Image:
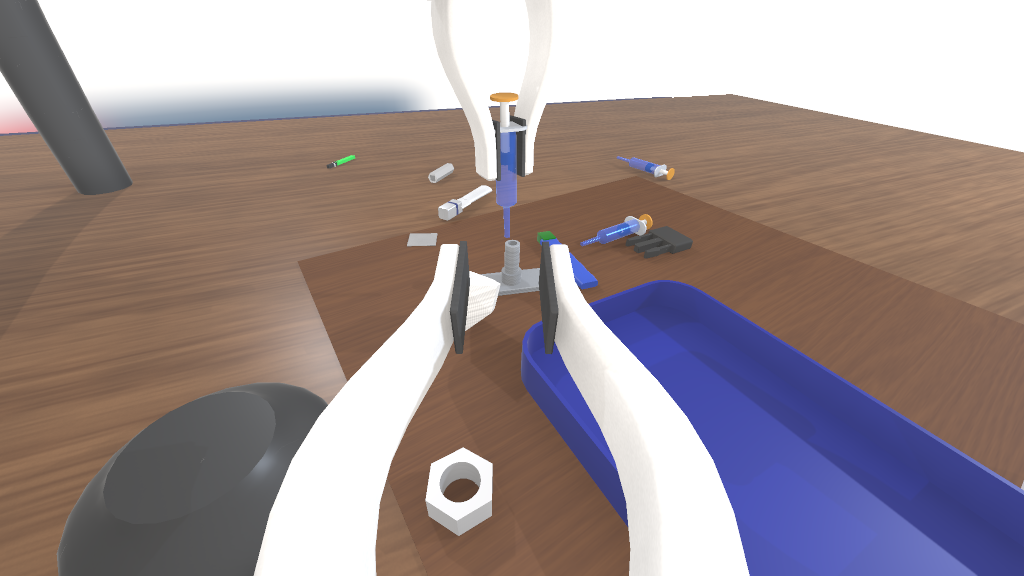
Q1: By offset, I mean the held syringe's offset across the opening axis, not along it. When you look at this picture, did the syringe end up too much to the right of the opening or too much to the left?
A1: left
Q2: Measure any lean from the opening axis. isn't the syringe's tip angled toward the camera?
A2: no
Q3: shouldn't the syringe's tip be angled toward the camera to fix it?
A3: yes
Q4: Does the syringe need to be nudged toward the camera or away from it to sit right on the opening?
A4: Away from it
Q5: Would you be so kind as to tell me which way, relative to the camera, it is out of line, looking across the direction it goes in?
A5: Toward the camera
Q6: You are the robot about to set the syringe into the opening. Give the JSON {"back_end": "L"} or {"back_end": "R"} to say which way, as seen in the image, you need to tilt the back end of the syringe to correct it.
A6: {"back_end": "R"}
